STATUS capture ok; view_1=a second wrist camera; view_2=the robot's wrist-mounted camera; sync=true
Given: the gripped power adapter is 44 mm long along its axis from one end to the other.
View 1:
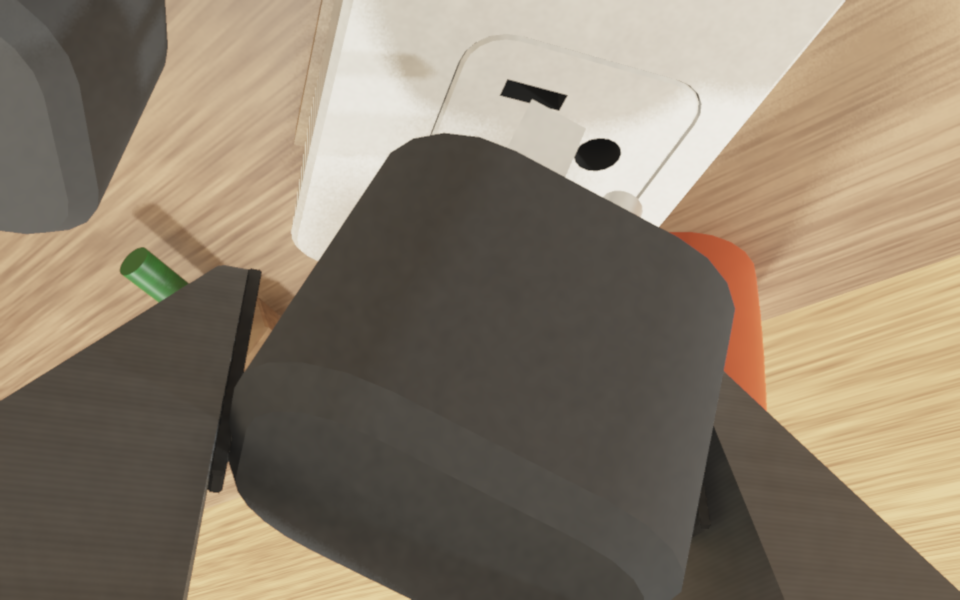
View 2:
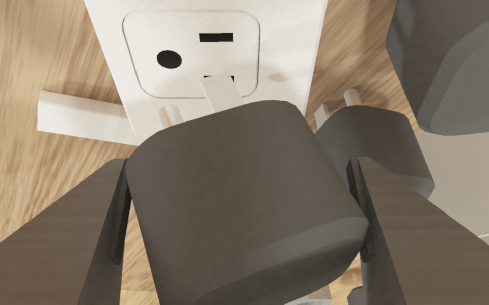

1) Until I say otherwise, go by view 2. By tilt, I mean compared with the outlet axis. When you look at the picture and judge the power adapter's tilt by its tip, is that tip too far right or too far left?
The tip is too far left.

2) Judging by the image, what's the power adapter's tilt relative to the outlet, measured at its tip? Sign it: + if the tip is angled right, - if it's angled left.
-21°

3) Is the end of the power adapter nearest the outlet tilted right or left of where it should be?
left

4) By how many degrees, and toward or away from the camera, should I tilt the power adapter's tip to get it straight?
4 degrees, toward the camera.

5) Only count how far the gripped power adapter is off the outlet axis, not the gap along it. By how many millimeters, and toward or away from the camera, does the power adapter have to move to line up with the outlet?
4 mm toward the camera.
